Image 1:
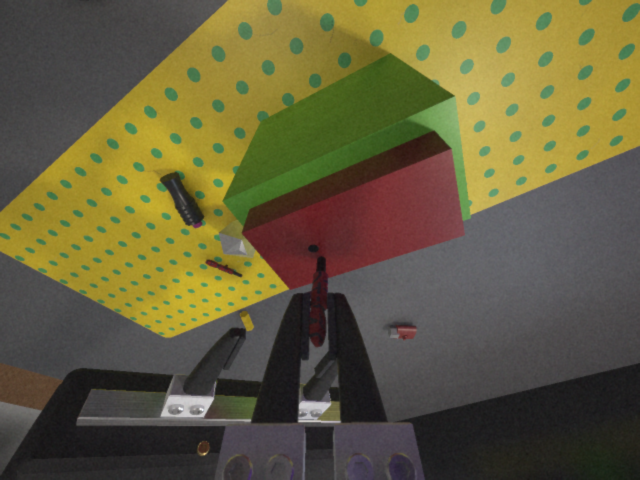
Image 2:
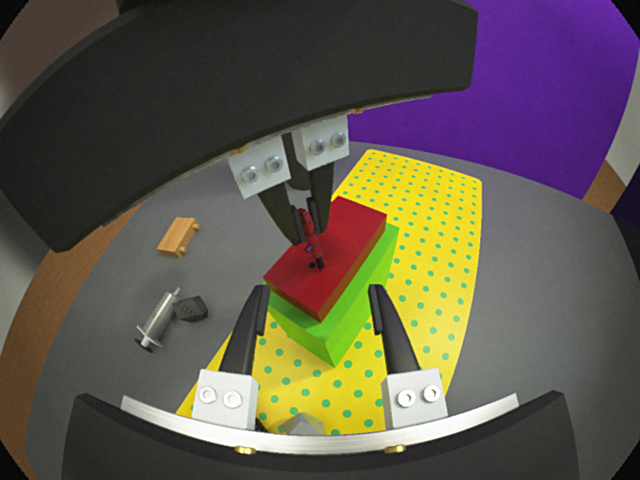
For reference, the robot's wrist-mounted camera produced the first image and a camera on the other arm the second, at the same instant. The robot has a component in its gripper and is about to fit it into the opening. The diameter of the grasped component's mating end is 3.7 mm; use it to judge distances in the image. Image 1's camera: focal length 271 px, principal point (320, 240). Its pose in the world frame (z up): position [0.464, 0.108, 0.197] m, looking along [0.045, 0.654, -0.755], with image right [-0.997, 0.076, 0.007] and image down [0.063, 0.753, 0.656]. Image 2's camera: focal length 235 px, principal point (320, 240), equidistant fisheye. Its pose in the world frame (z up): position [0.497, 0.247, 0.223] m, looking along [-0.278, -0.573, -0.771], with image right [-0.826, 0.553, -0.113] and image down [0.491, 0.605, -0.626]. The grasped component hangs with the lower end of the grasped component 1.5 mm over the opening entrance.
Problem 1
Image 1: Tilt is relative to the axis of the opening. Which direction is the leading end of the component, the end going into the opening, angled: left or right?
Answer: right
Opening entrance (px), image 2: (312, 264)
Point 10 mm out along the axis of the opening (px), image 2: (309, 254)
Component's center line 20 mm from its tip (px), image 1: (319, 295)
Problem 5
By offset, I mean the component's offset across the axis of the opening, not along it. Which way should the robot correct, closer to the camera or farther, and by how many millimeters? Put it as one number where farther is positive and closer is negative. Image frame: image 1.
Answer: -5 mm
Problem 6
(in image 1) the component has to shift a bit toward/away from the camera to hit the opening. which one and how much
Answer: toward, 5 mm
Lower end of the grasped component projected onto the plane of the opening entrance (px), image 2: (321, 268)
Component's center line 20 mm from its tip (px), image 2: (312, 240)
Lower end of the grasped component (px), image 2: (321, 266)
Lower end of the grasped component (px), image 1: (321, 259)
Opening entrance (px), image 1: (313, 248)
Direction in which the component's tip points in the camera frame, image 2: [0.22, 0.68, 0.70]
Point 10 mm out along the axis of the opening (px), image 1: (313, 267)
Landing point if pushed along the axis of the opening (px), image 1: (321, 256)
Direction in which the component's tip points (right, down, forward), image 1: [0.04, -0.55, 0.83]
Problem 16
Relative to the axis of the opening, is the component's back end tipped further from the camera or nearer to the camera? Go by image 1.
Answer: Nearer
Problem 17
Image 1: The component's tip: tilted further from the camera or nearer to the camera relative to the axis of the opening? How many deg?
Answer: 7° further
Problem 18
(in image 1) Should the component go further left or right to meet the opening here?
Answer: left
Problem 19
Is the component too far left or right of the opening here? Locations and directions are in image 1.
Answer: right
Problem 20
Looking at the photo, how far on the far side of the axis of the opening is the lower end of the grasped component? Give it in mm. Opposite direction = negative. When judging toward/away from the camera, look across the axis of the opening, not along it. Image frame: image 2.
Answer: -3
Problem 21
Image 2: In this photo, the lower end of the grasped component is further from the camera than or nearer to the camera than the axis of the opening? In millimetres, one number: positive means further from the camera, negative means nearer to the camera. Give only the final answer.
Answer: -3
